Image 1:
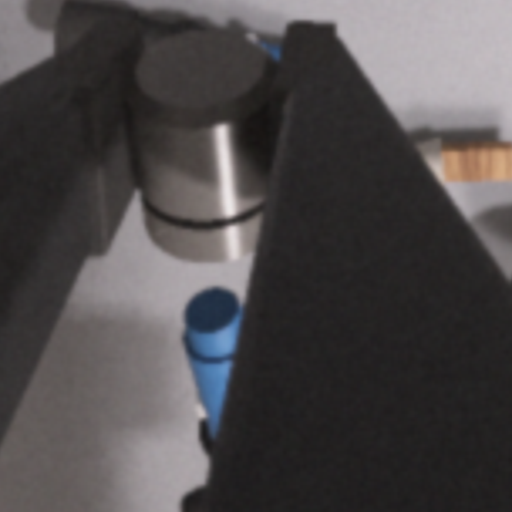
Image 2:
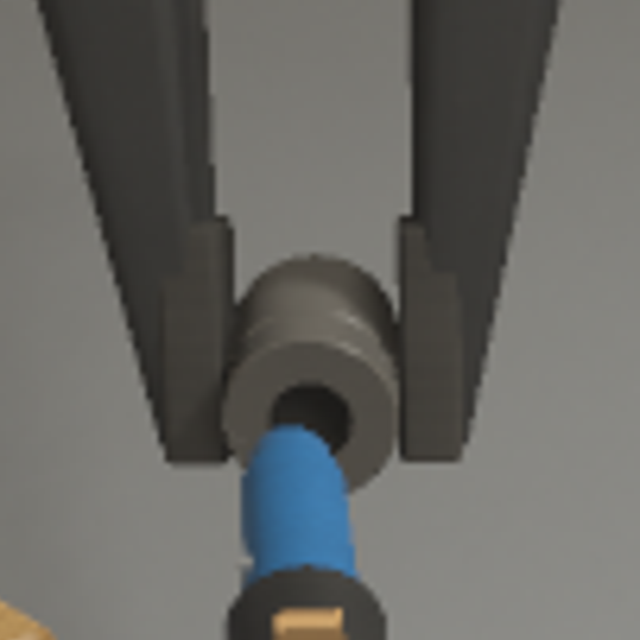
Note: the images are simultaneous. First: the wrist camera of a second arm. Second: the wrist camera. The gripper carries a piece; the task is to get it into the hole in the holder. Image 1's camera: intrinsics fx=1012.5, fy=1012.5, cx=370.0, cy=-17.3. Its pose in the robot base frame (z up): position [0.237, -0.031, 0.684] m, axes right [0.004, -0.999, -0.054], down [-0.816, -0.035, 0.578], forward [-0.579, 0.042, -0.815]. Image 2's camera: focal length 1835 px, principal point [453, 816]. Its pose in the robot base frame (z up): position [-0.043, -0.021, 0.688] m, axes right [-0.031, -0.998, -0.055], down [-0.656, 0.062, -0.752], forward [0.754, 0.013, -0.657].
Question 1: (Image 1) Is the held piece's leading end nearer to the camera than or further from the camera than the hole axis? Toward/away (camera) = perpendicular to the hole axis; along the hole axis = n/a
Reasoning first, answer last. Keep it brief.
Image 1: leading end at [211, 309], hole at [216, 210]
Image 2: leading end at [290, 461], hole at [311, 422]
Let g be the gap along the axis, d the offset away from image 1's camera, and s the offset to the right in image 1
s ≈ -2.1 mm
In image 1 it looks 13.5 mm out along the axis: 0.71 g - 0.71 d - 0.01 s = 13.5
In image 2 it looks 4.0 mm out along the axis: 0.45 g + 0.89 d + 0.09 s = 4.0
Solving: g = 15.7 mm, d = -3.2 mm
Final answer: Nearer
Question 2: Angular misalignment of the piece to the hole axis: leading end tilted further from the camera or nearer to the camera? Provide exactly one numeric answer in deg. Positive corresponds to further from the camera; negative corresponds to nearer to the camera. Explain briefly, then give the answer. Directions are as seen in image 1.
Leading end at [211, 309]
10 mm back along its center line: [223, 352]
If it were straight, that would be at [217, 355]
The difference has a component of 2.1 px further from the camera
At about 5.72 px/mm, that's 2.1 / 5.72 = 0.4 mm
Its tail end leans asin(0.4 / 10) = 2° that way, so its leading end points nearer to the camera
Final answer: -2
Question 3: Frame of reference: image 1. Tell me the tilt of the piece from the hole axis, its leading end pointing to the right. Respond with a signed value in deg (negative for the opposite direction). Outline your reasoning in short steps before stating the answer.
Leading end at [211, 309]
10 mm back along its center line: [223, 352]
If it were straight, that would be at [217, 355]
The difference has a component of 6.6 px to the right
At about 6.98 px/mm, that's 6.6 / 6.98 = 0.9 mm
Its tail end leans asin(0.9 / 10) = 5° that way, so its leading end points to the left
Final answer: -5
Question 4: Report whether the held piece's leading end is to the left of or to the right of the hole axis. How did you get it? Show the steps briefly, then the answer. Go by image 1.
Leading end at [211, 309], hole at [216, 210]
Gap along the axis ≈ 15.8 mm
Pushed straight in, it lands at [202, 230]
Its miss has a component of 15.8 px to the left
Scale that way ≈ 7.62 px/mm
Offset = 15.8 / 7.62 = 2.1 mm
Final answer: Left
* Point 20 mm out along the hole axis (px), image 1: [226, 309]
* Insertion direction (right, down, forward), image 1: [0.01, -0.84, -0.54]
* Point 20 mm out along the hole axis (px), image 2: [304, 514]
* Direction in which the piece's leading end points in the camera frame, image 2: [-0.11, -0.66, 0.74]
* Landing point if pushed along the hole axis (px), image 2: [296, 391]
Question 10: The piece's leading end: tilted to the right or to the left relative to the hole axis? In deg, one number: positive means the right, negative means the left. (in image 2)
-5
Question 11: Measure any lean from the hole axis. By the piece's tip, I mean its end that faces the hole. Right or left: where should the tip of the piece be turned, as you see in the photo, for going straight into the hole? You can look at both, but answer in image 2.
right
